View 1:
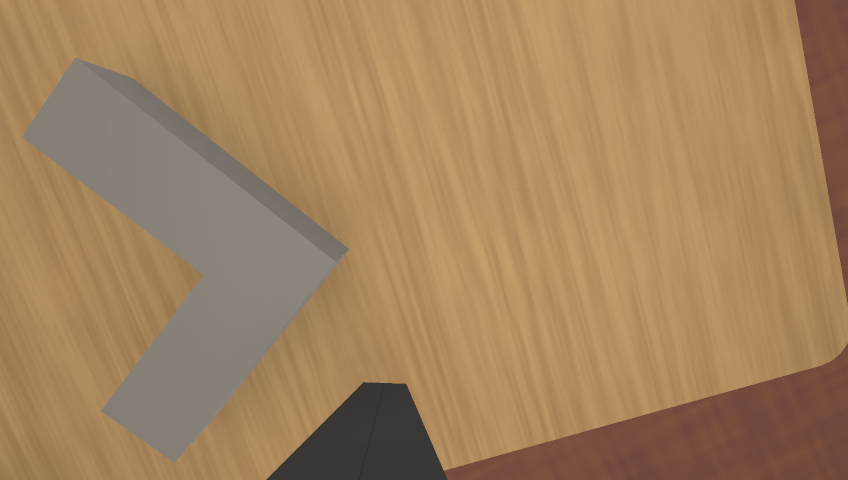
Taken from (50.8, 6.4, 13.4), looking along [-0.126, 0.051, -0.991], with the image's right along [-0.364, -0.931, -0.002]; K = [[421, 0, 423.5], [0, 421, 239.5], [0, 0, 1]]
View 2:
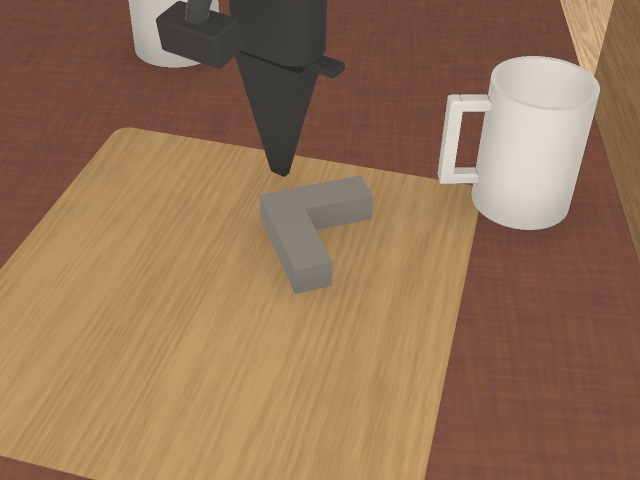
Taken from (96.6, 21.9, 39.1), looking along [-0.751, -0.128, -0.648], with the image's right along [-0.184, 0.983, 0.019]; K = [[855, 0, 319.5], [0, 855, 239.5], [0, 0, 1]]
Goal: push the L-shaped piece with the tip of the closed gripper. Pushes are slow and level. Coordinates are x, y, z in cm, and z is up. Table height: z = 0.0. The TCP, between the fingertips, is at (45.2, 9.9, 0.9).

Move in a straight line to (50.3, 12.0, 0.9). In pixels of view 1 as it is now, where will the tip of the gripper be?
(256, 267)

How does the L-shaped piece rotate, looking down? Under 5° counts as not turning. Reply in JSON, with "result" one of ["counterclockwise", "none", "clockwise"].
{"result": "counterclockwise"}
